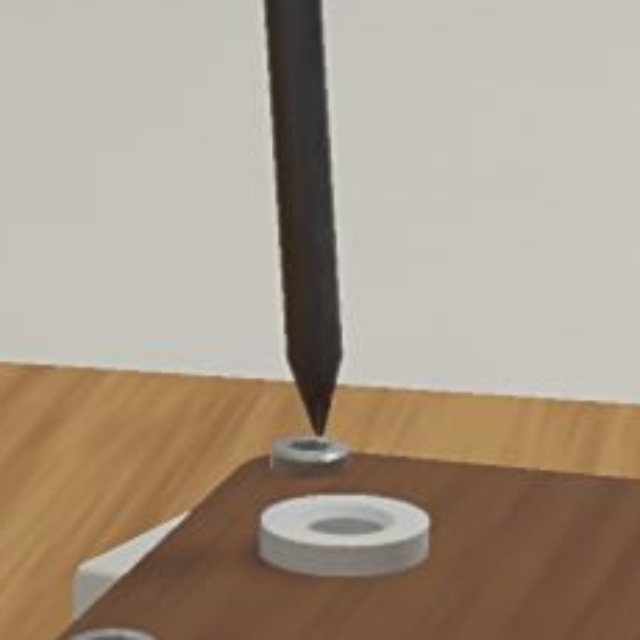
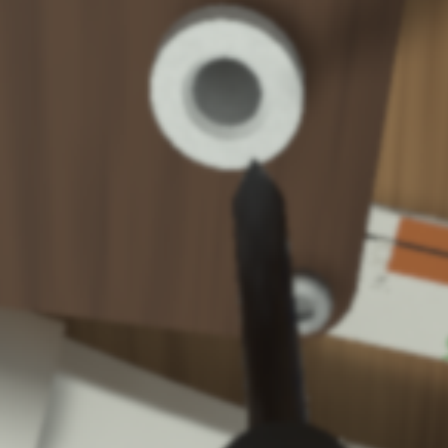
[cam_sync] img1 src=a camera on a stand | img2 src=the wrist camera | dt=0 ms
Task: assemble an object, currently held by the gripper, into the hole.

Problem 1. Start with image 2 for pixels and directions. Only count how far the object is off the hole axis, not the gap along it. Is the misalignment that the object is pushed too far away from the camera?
Yes

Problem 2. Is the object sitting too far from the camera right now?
Yes

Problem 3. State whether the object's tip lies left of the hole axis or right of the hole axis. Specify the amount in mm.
2.9 mm right

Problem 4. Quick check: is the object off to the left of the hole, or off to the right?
It's off to the right.

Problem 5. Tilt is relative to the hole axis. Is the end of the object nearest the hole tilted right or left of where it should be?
left

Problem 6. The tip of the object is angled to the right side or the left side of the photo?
It is angled to the left side.
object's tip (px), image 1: (319, 435)
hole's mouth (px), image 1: (345, 519)
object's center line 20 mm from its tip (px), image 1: (304, 192)
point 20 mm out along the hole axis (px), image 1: (358, 278)
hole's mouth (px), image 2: (226, 97)
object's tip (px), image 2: (254, 161)
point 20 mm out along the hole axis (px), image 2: (209, 228)
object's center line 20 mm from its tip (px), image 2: (267, 302)
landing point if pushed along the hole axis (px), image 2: (258, 123)
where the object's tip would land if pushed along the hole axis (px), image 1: (315, 509)
